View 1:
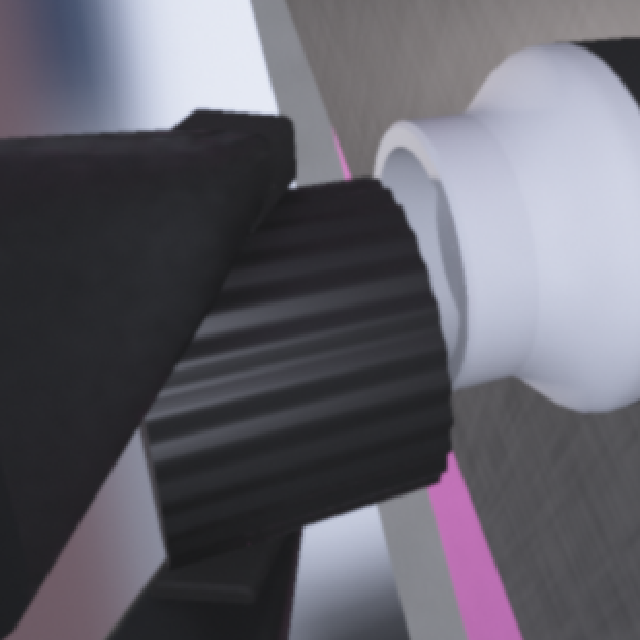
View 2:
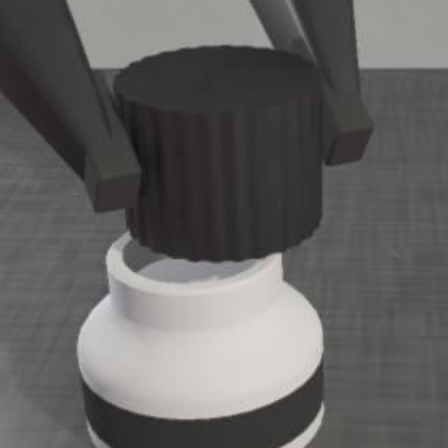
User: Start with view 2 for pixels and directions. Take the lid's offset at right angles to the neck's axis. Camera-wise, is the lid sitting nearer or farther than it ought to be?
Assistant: farther
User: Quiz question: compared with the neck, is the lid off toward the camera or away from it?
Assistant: Away from it
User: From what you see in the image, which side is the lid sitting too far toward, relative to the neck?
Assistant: The right
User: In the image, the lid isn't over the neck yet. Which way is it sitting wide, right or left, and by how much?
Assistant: Right, 7.0 mm
